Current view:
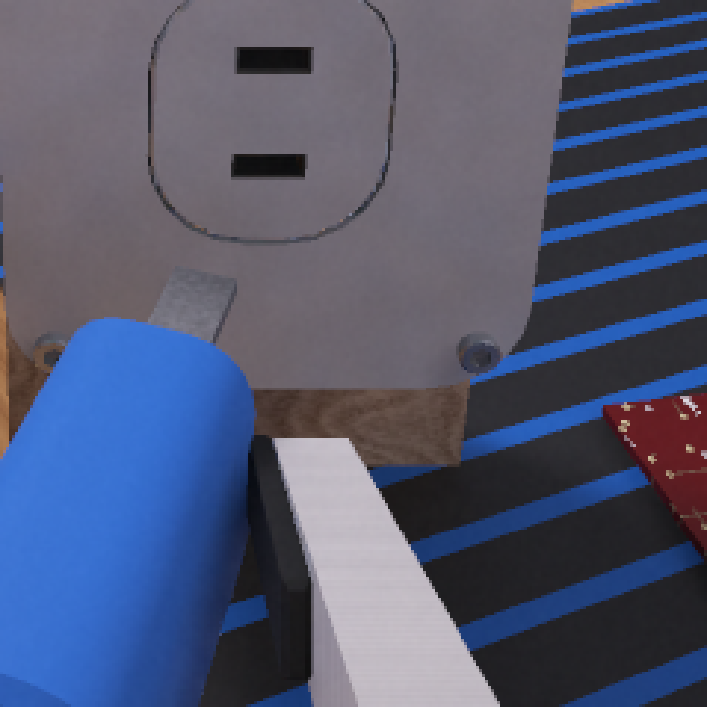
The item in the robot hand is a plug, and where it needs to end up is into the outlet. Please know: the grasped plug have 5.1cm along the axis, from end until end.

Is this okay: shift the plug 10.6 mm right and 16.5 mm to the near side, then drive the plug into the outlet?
Not yet. Tilt the plug's rear end 19 degrees right and 7 degrees to the far side, pivoting on its tip. Then make that move, and slide it straight in.

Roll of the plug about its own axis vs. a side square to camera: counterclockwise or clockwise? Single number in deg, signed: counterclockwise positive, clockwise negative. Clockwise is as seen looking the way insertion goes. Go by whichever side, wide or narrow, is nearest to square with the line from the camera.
17

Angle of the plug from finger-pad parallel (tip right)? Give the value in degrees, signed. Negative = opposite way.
20
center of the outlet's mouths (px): (271,114)
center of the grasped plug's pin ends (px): (204,331)
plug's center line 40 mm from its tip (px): (52,687)
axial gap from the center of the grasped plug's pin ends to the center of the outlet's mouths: 11.1 mm
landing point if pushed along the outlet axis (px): (196,259)
